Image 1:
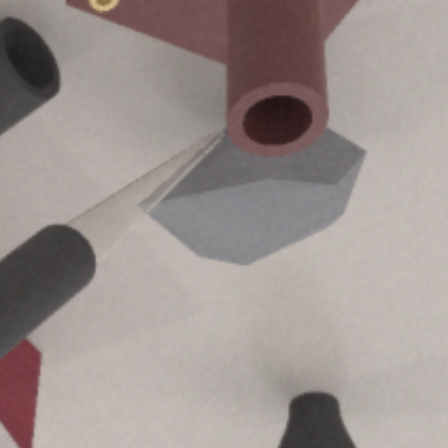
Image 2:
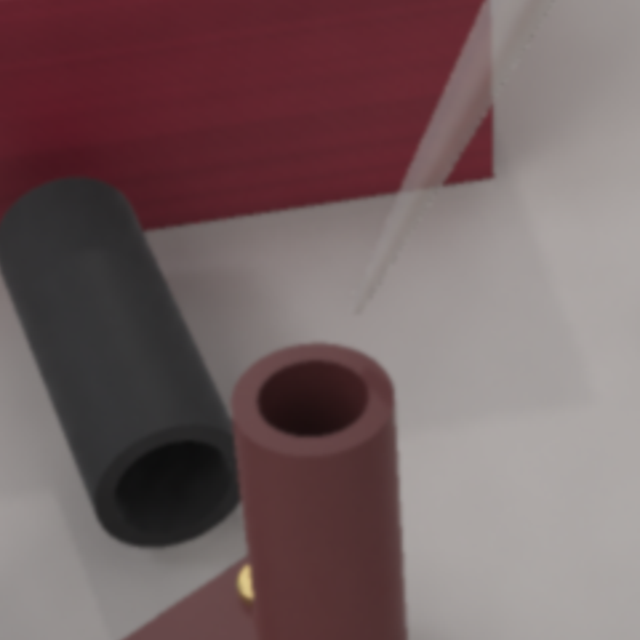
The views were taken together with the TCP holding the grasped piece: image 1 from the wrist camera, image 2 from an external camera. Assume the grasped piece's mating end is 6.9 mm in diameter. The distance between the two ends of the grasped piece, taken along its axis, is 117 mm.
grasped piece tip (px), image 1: x=219, y=133
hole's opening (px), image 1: x=277, y=121
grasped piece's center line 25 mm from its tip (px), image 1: x=144, y=193
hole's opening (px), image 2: x=312, y=398
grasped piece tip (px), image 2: x=354, y=310
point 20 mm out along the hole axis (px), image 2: x=298, y=217
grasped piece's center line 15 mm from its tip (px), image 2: x=431, y=166
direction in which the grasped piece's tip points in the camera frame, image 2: [-0.43, 0.83, 0.36]
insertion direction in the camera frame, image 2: [0.05, 0.77, 0.64]
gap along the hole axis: 3 mm
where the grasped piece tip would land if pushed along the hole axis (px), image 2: x=356, y=340
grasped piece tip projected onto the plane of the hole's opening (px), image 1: x=219, y=117
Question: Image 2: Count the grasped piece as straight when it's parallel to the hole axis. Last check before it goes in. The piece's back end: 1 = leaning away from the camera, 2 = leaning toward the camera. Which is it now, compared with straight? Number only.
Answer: 1
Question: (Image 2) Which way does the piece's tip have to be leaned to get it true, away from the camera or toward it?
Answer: Away
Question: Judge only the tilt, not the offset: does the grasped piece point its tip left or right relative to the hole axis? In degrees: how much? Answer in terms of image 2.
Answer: 29° left
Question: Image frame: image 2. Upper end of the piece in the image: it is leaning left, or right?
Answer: right
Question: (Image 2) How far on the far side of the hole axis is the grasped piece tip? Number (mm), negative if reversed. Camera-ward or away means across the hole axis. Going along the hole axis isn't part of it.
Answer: 7
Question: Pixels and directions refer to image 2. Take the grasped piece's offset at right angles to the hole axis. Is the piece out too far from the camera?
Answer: Yes
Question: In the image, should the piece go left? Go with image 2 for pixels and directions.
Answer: Yes
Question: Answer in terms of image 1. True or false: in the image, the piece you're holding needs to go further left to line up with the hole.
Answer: False
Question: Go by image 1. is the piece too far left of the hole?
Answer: yes
